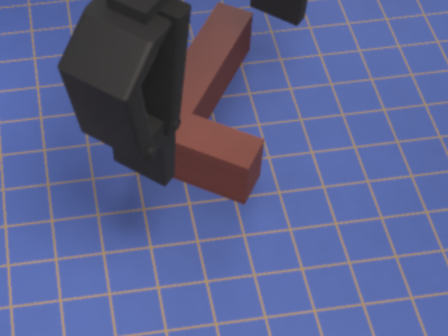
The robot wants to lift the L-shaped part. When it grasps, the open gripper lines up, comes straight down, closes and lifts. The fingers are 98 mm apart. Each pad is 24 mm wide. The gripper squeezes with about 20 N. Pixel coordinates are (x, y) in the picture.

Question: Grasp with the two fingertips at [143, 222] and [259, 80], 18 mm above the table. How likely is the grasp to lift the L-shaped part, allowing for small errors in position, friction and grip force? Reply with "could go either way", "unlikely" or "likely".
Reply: likely
